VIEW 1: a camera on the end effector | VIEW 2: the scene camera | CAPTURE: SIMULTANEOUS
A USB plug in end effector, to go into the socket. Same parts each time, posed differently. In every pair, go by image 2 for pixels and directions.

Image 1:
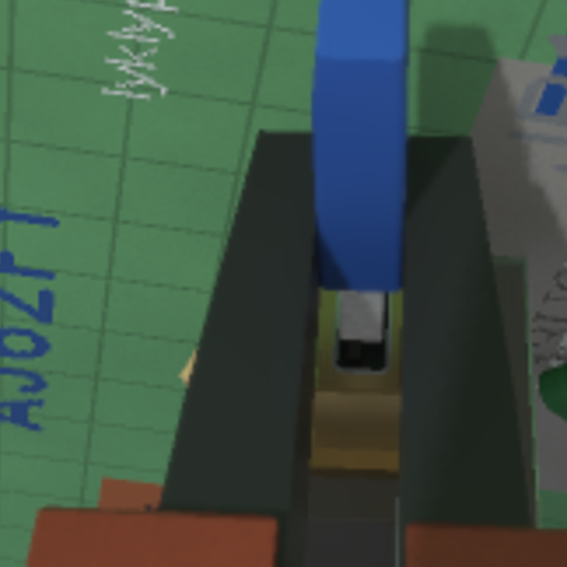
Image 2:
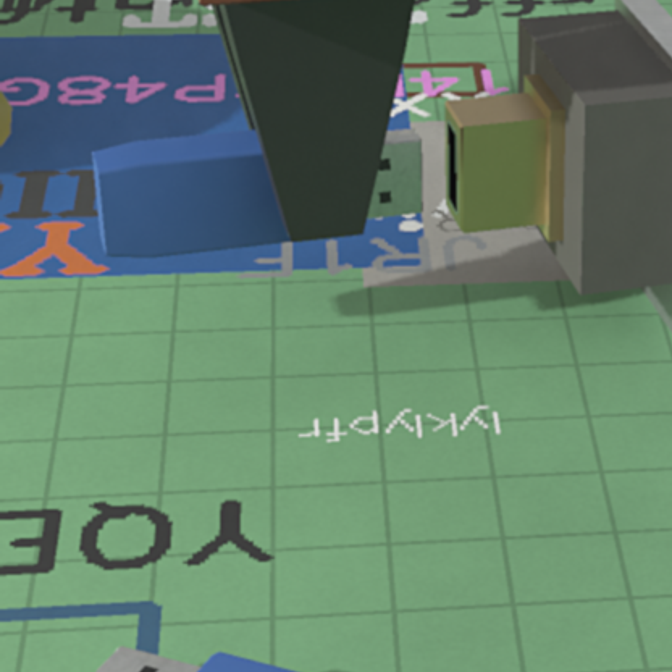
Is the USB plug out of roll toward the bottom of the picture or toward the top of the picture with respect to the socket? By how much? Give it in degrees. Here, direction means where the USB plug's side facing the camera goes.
0.0 degrees
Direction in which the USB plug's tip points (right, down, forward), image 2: [0.94, -0.13, 0.31]

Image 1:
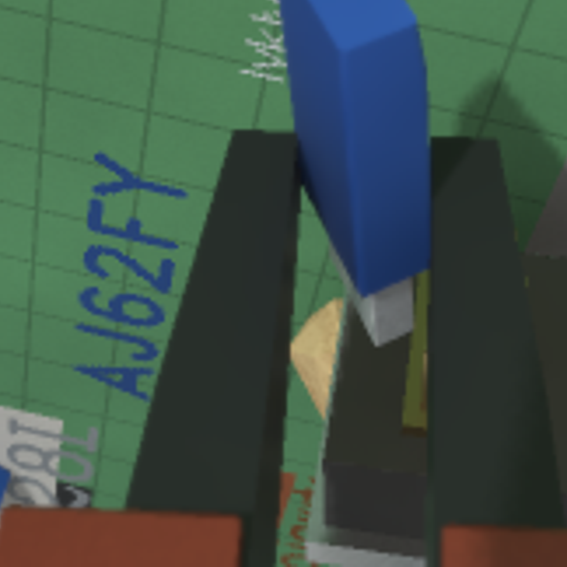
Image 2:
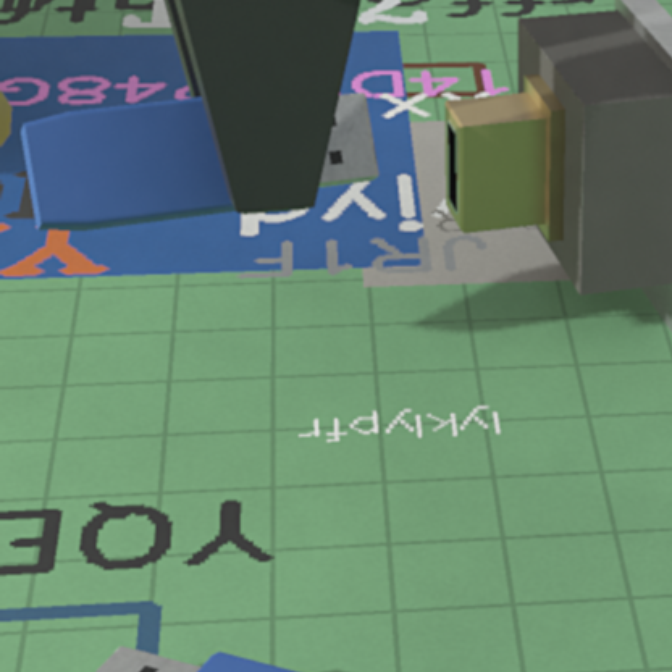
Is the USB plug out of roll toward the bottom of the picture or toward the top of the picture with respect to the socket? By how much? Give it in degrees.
Up, 32.9 degrees
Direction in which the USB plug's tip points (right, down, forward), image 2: [0.92, -0.15, 0.35]

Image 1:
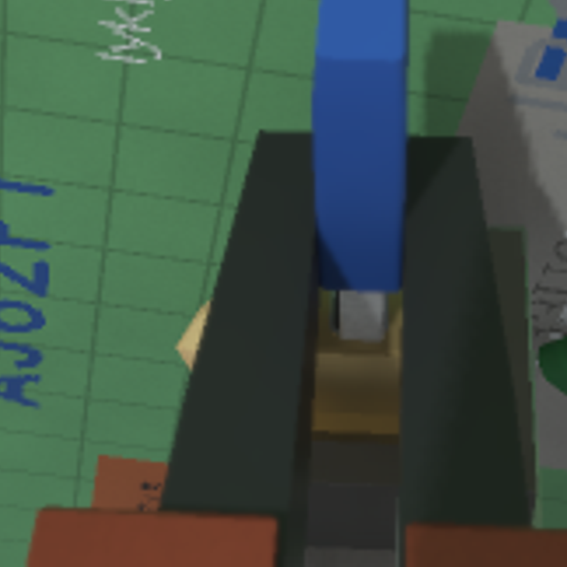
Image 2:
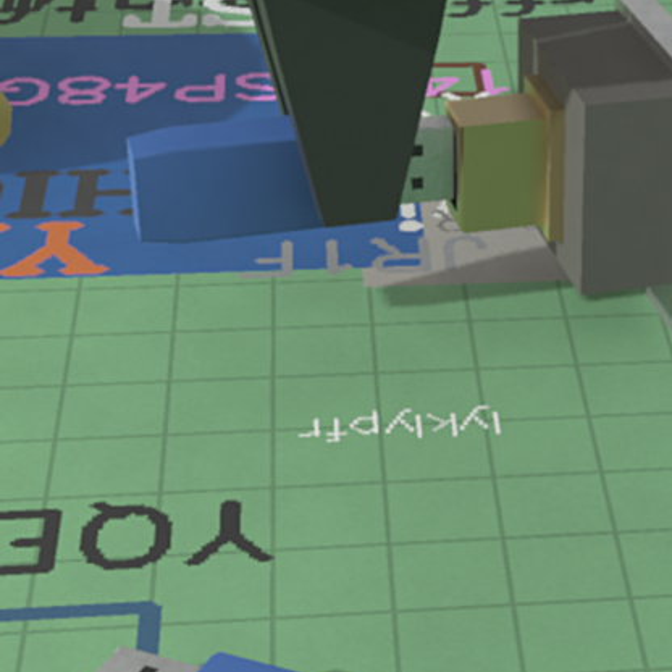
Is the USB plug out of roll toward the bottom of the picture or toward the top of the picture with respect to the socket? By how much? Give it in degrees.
0.0 degrees
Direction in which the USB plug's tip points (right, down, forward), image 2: [0.94, -0.13, 0.31]

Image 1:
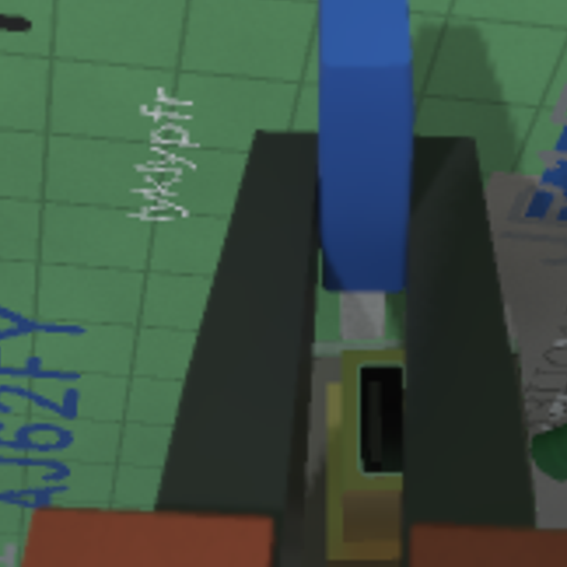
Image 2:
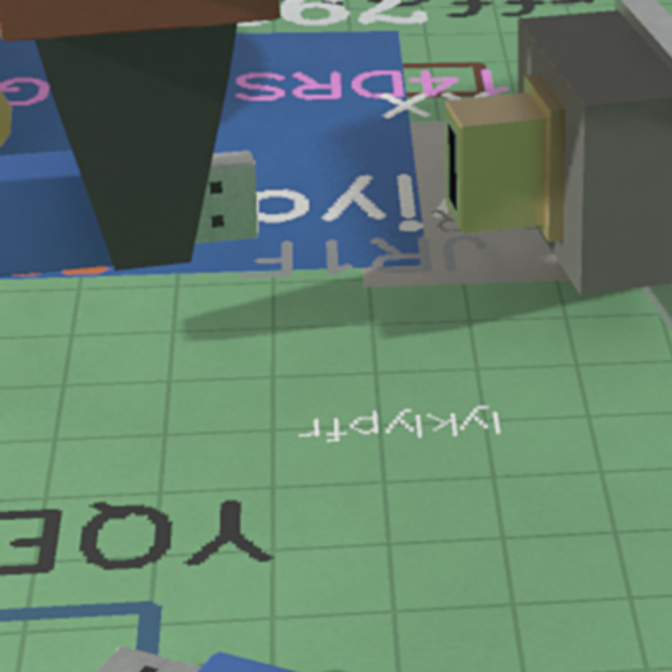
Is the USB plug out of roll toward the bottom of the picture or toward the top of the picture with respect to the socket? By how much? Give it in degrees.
Up, 0.2 degrees
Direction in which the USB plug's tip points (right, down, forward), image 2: [0.94, -0.11, 0.31]

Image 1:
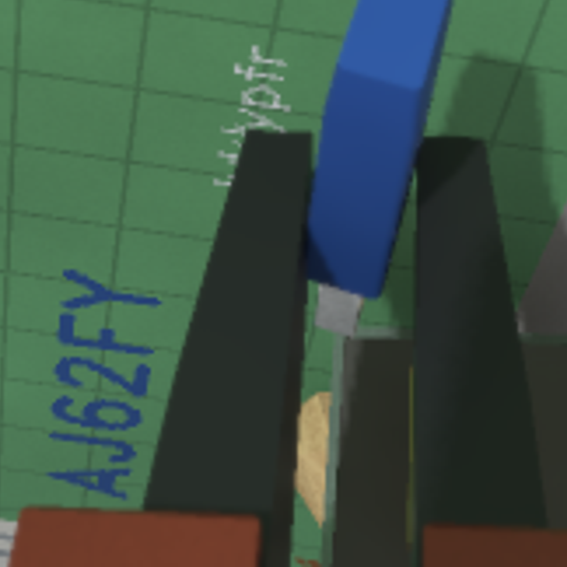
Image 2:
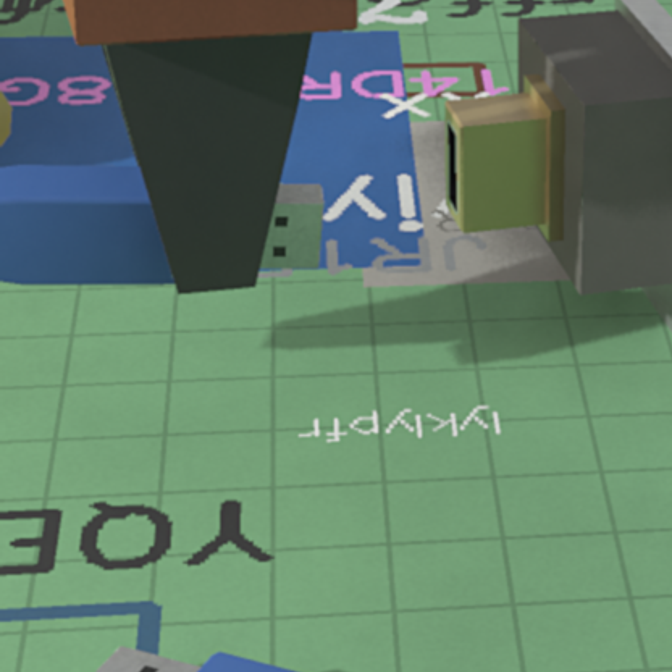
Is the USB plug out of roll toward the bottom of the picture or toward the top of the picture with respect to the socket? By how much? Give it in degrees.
Down, 12.6 degrees
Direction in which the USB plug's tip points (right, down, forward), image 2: [0.96, -0.01, 0.26]
